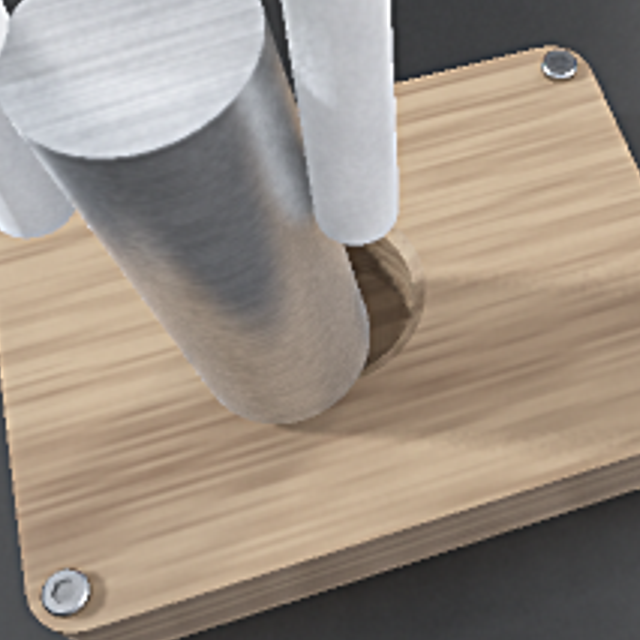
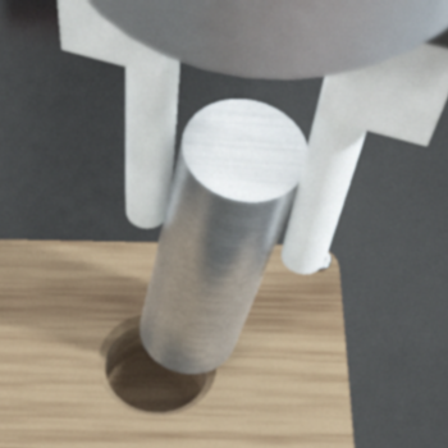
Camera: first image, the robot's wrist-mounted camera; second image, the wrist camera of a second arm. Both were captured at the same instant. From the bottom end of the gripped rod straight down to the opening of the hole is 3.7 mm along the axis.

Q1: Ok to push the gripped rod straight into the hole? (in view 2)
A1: No. Swing the gripped rod's tail end 4.9° left, pivoting on its bottom. Move the gripped rod 7.3 mm left and 9.0 mm closer to the camera. Then slide it straight in.
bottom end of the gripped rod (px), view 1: [284, 340]
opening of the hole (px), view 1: [325, 290]
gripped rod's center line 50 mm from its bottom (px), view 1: [195, 169]
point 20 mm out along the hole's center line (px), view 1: [314, 230]
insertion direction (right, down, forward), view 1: [-0.02, 0.51, 0.86]
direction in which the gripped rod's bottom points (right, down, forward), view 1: [0.07, 0.51, 0.86]
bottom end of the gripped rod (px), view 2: [188, 330]
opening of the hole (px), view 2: [156, 363]
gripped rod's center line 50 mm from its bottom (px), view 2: [223, 217]
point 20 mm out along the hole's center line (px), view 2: [161, 322]
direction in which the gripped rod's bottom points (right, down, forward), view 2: [-0.06, 0.40, 0.91]
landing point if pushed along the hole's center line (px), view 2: [187, 338]
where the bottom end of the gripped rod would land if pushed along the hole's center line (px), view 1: [287, 350]
